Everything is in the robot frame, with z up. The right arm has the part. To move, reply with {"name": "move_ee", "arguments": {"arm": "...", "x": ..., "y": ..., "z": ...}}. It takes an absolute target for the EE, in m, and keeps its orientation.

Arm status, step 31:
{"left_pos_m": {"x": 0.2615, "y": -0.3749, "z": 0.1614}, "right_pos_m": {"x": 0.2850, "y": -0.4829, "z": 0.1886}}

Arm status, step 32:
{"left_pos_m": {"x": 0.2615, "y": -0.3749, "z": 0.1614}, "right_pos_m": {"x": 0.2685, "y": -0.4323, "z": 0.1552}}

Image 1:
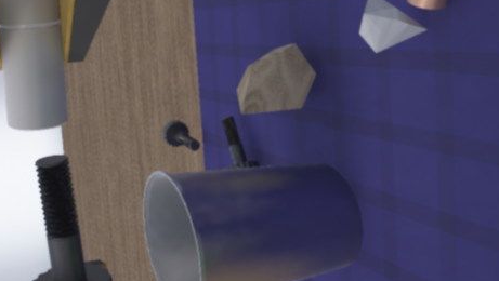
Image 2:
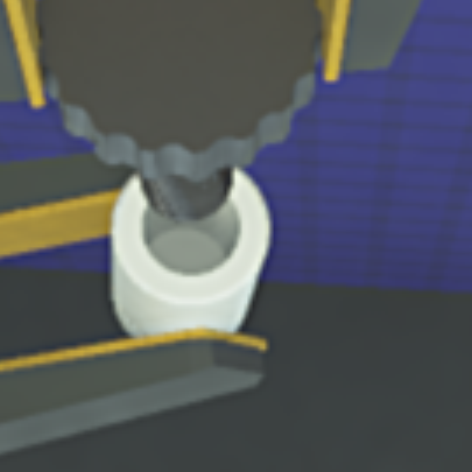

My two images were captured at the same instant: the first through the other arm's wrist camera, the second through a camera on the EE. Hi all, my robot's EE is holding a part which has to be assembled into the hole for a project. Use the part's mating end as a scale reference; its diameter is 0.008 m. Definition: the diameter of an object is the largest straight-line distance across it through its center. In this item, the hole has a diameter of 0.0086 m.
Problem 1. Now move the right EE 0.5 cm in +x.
{"name": "move_ee", "arguments": {"arm": "right", "x": 0.2735, "y": -0.4323, "z": 0.1552}}
